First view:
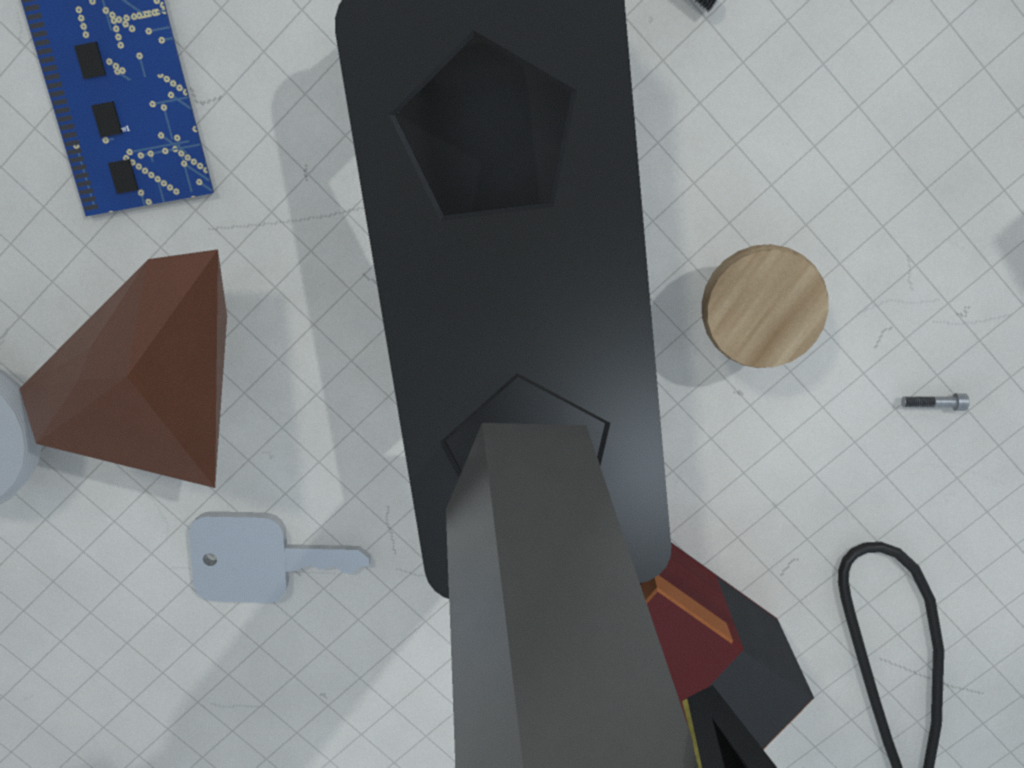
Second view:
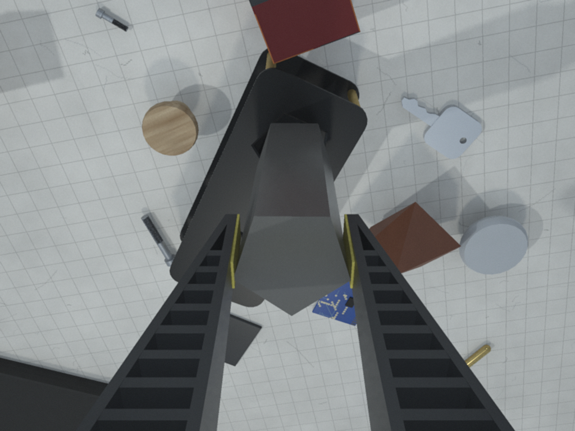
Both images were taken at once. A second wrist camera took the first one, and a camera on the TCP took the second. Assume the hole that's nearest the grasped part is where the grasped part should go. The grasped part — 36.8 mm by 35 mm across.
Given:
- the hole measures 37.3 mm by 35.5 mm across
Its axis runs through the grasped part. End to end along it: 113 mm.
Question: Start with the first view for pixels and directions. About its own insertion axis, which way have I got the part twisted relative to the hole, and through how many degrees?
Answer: Counterclockwise, through 26 degrees.
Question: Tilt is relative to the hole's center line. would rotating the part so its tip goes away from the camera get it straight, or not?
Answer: yes
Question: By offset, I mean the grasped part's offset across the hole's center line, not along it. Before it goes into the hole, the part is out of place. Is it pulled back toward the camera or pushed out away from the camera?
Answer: Pushed out
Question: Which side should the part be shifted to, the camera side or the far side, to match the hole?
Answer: The camera side, 3 mm.
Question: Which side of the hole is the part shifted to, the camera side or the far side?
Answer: The far side, 3 mm.
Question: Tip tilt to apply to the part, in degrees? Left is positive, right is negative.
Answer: -5°
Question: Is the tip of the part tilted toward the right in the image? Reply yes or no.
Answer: no
